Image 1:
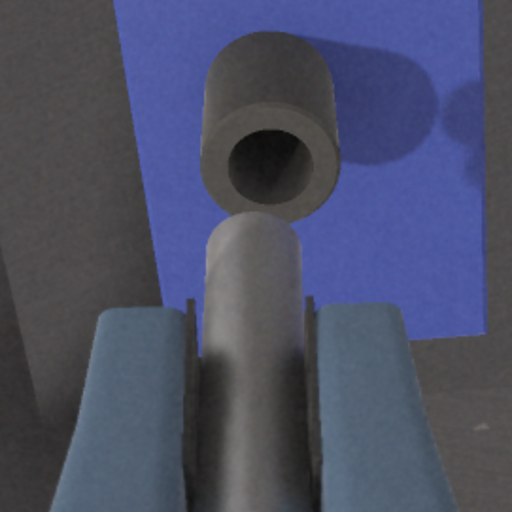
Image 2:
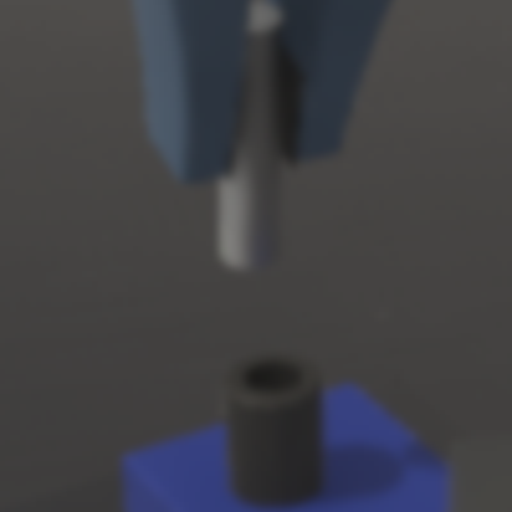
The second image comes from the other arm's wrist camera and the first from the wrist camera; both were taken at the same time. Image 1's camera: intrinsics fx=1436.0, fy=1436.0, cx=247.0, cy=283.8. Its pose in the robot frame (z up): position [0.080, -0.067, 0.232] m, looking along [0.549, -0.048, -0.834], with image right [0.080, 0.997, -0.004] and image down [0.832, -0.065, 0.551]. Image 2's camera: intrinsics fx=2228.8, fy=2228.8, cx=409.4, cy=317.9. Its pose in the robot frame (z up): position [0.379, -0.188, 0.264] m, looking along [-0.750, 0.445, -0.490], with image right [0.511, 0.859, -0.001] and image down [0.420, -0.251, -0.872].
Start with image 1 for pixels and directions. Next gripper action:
Tilt the held object's back end 4 degrees towards the camera, pivoting on its tip. Shift the held object 1.6 mm right and 2.1 mm away from the camera. Then slide it straight in.
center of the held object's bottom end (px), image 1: x=254, y=250
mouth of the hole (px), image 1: x=270, y=167
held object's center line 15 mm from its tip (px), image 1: x=253, y=366
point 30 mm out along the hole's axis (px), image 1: x=274, y=350
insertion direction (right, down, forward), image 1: [0.00, -0.55, 0.83]
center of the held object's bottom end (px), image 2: x=251, y=252
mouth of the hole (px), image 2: x=273, y=376
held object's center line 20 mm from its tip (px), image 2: x=249, y=118
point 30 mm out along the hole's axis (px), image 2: x=265, y=176
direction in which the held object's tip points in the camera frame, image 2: [-0.03, 0.84, 0.55]
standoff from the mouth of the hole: 18.4 mm
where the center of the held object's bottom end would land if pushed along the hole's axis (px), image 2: x=256, y=372
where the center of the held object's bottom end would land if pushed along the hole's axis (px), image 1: x=254, y=149
